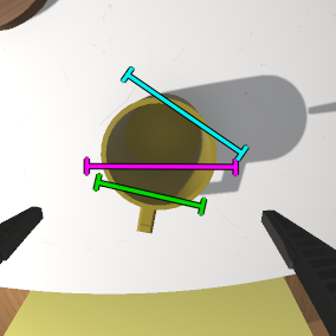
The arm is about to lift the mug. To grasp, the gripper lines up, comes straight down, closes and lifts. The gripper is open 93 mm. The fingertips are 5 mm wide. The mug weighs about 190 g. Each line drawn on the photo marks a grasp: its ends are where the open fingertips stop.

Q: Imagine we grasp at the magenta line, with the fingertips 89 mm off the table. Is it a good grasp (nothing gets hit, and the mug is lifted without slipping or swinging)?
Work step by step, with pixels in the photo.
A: Open fingertips: [86, 166] and [235, 166]
Way in: clear.
Between the pads: nothing. They close 8 mm short of it.
Answer: No.
